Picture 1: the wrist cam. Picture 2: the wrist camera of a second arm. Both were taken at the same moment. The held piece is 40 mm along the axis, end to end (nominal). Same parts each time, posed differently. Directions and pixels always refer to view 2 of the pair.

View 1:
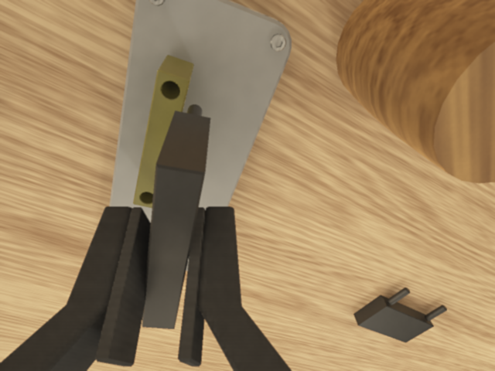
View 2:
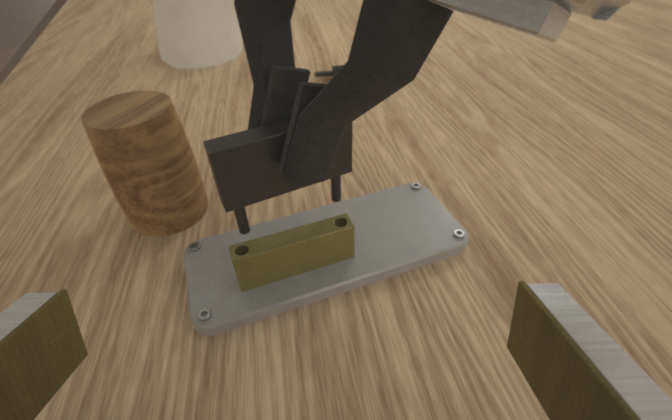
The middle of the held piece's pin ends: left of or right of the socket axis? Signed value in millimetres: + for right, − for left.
1.0
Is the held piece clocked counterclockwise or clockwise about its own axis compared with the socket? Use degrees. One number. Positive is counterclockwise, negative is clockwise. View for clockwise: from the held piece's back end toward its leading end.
5.9
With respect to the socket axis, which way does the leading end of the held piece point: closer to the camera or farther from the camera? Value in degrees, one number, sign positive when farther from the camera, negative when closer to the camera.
0.9
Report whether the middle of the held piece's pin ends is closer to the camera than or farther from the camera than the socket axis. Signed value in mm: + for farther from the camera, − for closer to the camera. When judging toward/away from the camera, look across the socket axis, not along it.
10.2

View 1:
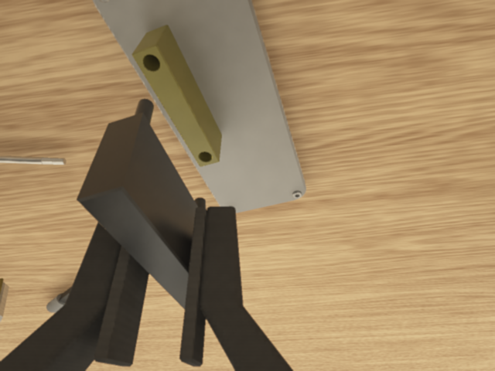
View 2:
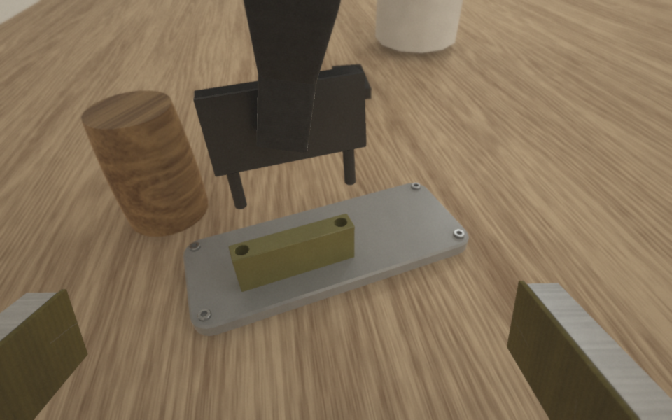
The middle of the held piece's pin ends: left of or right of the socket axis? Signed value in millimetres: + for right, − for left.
3.7
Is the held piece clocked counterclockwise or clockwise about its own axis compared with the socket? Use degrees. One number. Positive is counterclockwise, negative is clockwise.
-3.9
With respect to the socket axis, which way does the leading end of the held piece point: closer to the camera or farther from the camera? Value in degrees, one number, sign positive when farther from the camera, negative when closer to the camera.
-6.8
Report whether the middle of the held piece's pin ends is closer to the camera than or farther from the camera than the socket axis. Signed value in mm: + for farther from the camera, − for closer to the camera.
0.4
